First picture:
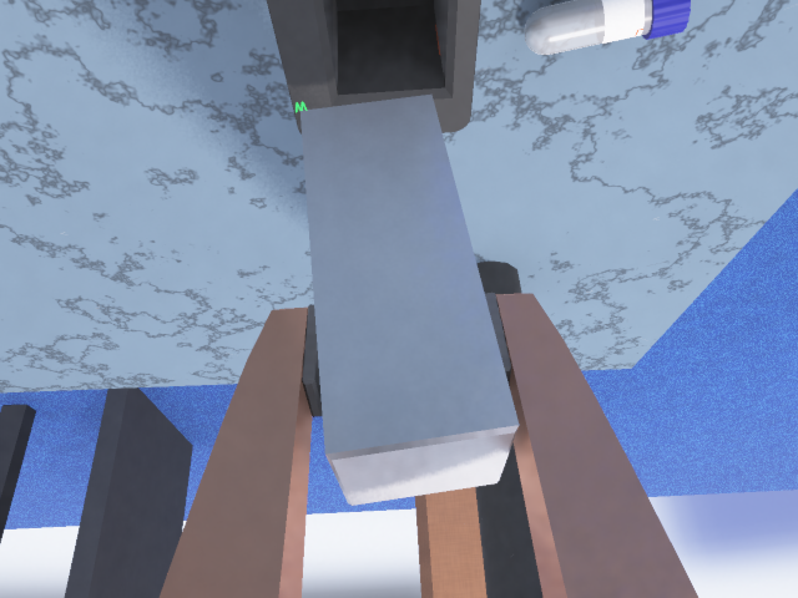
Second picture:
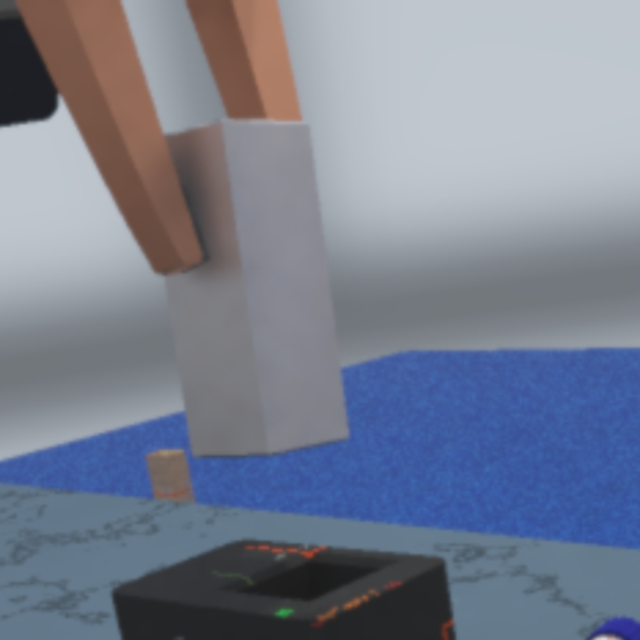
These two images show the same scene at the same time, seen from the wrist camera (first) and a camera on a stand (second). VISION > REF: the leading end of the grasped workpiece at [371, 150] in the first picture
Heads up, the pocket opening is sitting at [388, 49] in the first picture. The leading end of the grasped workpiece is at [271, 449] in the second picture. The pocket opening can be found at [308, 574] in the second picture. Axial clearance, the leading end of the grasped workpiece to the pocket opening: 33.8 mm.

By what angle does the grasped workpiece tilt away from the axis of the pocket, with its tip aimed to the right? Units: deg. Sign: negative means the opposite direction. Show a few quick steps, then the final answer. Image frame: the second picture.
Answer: Tip at [271, 449]
50 mm back along its center line: [241, 235]
If it were straight, that would be at [233, 236]
The difference has a component of 7.4 px to the right
At about 4.31 px/mm, that's 7.4 / 4.31 = 1.7 mm
Its tail end leans asin(1.7 / 50) = 2° that way, so its tip points to the left
Answer: -2
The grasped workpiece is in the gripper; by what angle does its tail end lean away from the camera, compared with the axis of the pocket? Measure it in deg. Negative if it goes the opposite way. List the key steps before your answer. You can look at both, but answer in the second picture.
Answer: If it were straight, the grasped workpiece would be seen about 80° from end-on
It's seen about 85° from end-on
Its tail end leans 85 - 80 = 5° further from the camera, so its tip points nearer to the camera
Answer: +5
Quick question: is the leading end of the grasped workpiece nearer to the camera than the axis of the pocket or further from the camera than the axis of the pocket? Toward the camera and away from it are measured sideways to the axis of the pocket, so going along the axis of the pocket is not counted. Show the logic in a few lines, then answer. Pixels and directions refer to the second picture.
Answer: The second picture: tip at [271, 449], pocket at [308, 574]
The first picture: tip at [371, 150], pocket at [388, 49]
Let g be the gap along the axis, d the offset away from the second picture's camera, and s the offset to the right in the second picture
s ≈ -3.7 mm
In the second picture it looks 31.4 mm out along the axis: 0.96 g + 0.26 d = 31.4
In the first picture it looks 20.5 mm out along the axis: 0.6 g - 0.58 d + 0.55 s = 20.5
Solving: g = 33.8 mm, d = -3.9 mm
Answer: Nearer
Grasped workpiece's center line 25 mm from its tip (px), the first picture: [385, 235]
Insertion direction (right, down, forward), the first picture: [-0.05, -0.86, 0.50]
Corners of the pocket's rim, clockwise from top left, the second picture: [226, 587], [307, 554], [389, 561], [309, 598]
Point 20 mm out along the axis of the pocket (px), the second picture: [295, 498]
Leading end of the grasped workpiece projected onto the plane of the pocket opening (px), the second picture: [294, 581]
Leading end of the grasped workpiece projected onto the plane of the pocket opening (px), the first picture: [367, 52]
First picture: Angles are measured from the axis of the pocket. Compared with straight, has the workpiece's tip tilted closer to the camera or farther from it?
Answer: Farther from the camera.
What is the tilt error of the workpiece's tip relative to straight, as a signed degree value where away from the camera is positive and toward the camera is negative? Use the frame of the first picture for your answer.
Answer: +3°
